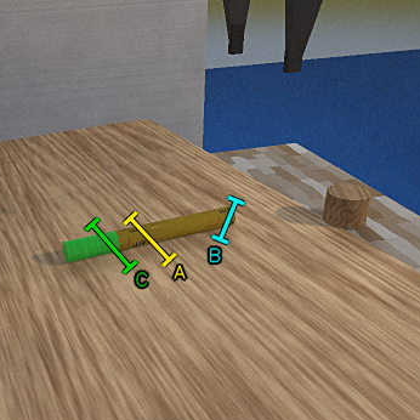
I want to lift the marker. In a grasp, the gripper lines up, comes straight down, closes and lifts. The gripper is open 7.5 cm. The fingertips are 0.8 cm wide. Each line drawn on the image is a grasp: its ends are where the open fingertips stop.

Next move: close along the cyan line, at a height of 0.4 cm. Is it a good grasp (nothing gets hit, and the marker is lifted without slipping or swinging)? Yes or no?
No
